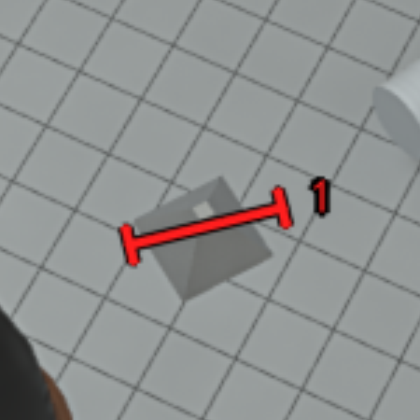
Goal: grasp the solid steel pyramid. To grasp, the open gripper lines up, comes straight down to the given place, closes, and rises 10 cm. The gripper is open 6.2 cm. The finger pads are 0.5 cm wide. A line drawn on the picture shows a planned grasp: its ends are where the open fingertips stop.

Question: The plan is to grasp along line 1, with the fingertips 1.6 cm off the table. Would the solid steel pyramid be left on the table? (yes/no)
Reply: yes
